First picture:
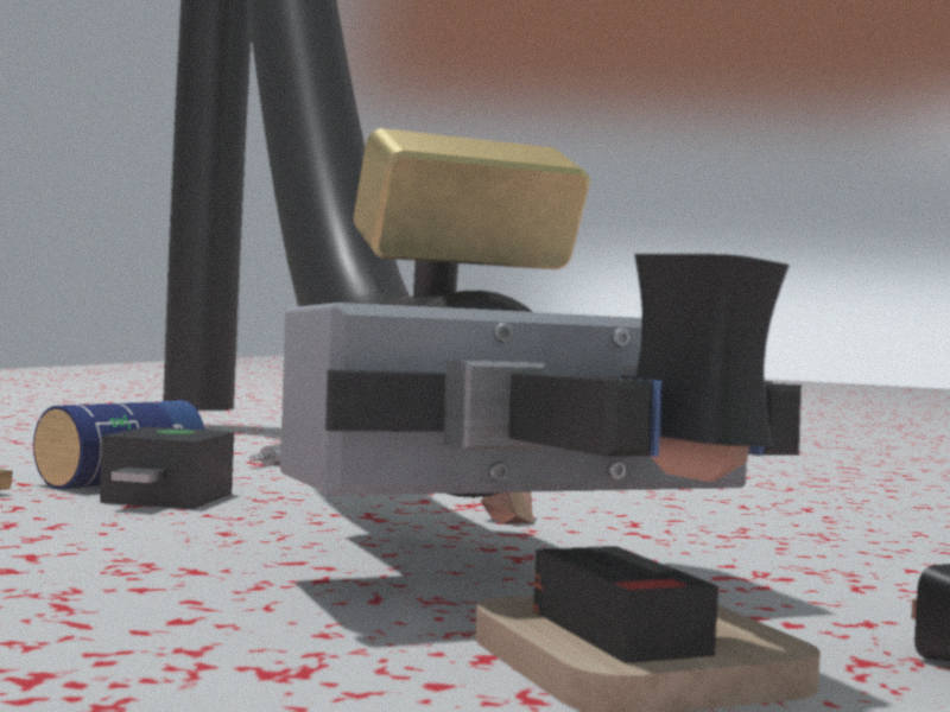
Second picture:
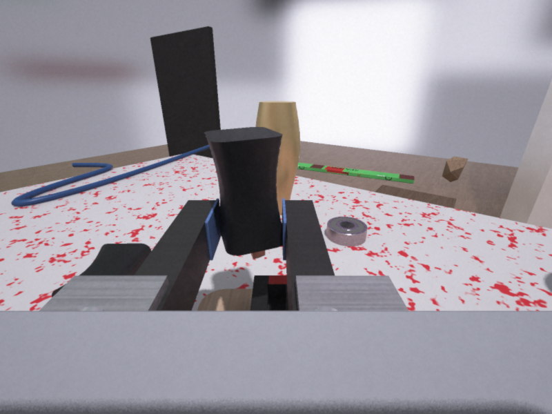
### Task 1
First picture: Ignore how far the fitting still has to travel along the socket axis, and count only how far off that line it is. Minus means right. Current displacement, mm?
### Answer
-13.3 mm
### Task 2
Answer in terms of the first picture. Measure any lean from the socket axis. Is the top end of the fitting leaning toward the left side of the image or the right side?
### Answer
Right side
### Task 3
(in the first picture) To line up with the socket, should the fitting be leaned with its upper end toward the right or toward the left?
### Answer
Its upper end should be leaned toward the left.
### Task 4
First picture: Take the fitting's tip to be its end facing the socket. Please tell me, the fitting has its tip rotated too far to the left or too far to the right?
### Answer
Too far to the left.
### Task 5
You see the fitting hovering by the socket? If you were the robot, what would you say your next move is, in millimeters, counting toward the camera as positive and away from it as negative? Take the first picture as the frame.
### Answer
-2.8 mm
